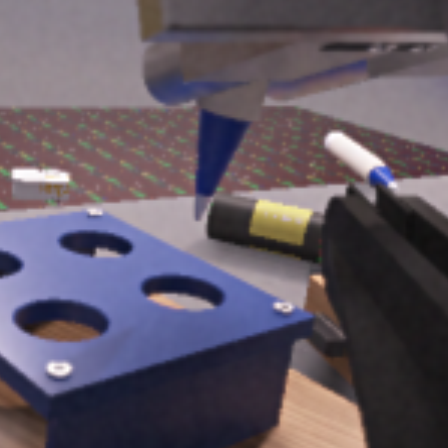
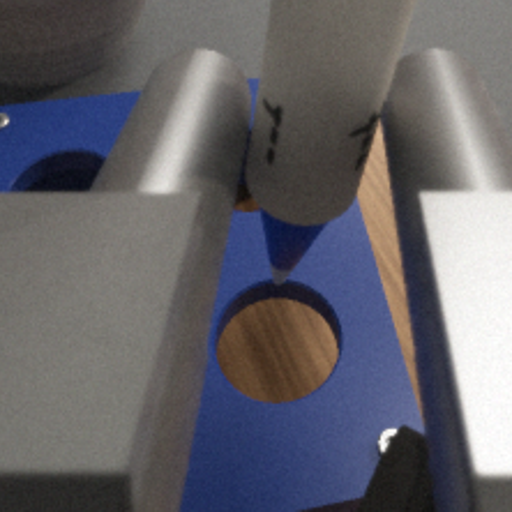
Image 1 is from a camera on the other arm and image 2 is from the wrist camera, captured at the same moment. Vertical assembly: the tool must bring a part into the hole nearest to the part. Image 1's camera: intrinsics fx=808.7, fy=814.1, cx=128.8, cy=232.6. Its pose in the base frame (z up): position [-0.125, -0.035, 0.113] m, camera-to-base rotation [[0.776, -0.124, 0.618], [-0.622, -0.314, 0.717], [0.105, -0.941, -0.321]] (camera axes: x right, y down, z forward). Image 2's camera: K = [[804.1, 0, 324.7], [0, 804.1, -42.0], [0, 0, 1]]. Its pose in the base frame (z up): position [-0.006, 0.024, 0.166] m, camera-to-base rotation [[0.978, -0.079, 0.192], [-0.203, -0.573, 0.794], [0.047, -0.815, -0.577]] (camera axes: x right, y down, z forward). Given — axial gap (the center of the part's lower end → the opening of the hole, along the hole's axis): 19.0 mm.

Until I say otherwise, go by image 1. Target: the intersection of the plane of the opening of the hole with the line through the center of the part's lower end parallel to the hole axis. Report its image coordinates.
[186, 294]
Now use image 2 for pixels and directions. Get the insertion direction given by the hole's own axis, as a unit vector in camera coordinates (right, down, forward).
[-0.05, 0.82, 0.58]
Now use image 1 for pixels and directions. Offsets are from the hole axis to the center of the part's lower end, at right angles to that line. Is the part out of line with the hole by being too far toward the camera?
Yes
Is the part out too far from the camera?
No
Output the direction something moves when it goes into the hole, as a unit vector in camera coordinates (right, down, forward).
[-0.11, 0.94, 0.32]
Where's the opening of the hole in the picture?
[183, 291]
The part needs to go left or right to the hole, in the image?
Left
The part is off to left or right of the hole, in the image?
Right
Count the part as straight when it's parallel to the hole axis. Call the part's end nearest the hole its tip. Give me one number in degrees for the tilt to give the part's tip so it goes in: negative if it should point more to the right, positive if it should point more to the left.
-7°
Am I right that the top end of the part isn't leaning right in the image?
No
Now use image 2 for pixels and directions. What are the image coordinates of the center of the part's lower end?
[278, 280]
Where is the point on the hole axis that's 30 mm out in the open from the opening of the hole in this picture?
[280, 225]
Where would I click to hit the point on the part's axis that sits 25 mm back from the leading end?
[300, 181]
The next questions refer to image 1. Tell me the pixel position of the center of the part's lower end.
[196, 220]
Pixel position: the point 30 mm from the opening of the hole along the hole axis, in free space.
[199, 172]
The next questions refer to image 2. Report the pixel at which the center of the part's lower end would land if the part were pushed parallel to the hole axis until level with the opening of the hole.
[276, 348]
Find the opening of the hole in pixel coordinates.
[277, 337]
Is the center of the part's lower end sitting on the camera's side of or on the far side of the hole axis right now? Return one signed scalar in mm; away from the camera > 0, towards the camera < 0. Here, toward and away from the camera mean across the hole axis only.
-1.8
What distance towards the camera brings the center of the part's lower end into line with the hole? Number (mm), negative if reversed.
-1.8
